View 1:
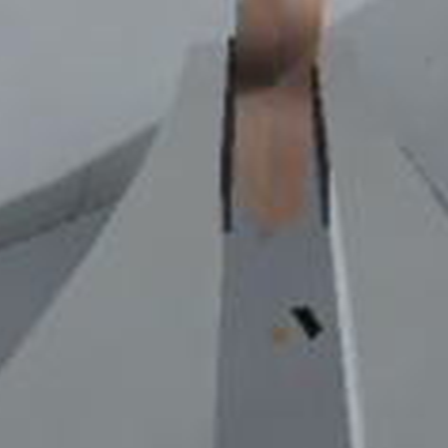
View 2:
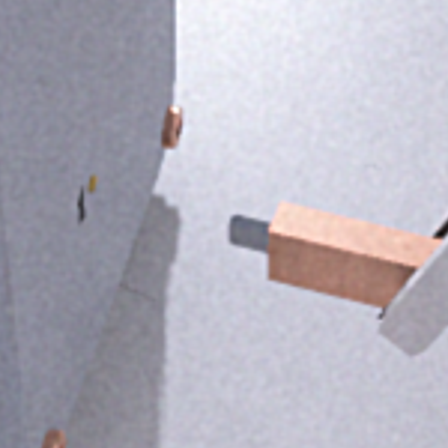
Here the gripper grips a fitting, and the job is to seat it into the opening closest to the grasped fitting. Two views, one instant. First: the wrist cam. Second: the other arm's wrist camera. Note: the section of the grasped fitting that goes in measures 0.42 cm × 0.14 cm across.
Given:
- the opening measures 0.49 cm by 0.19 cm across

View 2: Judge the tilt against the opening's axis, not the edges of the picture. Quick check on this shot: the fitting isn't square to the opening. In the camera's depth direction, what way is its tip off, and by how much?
Away from the camera, 3.7°

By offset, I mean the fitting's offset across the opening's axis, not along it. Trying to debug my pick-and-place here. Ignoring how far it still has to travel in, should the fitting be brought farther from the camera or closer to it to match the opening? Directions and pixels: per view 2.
Closer

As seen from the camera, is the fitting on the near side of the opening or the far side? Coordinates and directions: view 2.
far

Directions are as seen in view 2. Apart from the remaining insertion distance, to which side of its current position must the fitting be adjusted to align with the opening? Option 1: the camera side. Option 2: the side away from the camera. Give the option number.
1

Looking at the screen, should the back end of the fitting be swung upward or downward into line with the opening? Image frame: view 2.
upward

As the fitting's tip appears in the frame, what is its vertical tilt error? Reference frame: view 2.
Tip tilted up
